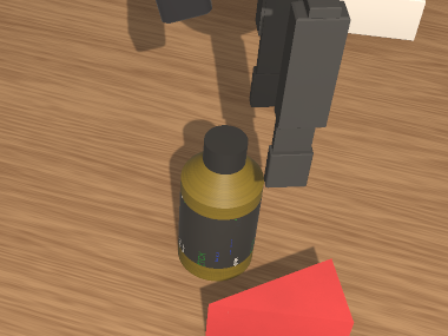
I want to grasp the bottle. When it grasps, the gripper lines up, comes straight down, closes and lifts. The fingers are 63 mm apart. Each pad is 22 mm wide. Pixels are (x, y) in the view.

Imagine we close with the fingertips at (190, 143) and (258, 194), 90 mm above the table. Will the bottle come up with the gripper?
Yes.
